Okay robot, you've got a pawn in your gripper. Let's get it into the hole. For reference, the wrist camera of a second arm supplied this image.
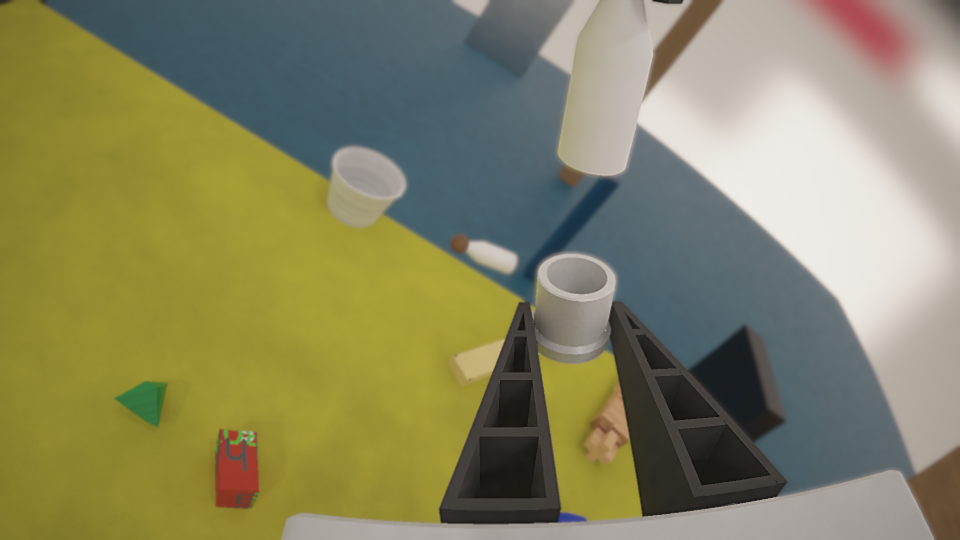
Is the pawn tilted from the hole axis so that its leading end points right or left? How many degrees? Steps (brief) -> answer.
Leading end at (591, 159)
30 mm back along its center line: (616, 36)
If it were straight, that would be at (603, 33)
The difference has a component of 13.9 px right
At about 4.72 px/mm, that's 13.9 / 4.72 = 2.9 mm
Its back end leans asin(2.9 / 30) = 6° that way, so its leading end points left
Answer: 6° left

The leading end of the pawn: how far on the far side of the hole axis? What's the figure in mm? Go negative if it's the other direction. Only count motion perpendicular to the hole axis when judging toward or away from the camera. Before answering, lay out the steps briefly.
Leading end at (591, 159), hole at (577, 274)
Gap along the axis ≈ 36.0 mm
Pushed straight in, it lands at (576, 282)
Its miss has a component of 7.2 px to the near side
Scale that way ≈ 2.15 px/mm
Offset = 7.2 / 2.15 = 3.3 mm
Answer: -3.3

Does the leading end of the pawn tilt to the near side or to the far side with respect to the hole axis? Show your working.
If it were straight, the pawn would be seen about 67° from end-on
It's seen about 65° from end-on
Its back end leans 67 - 65 = 2° to the near side, so its leading end points to the far side
Answer: Far side

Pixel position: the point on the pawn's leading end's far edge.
(593, 146)

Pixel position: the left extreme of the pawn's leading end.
(559, 153)

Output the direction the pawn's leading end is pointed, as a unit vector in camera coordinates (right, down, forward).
[-0.08, 0.77, 0.64]

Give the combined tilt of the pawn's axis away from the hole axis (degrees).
6
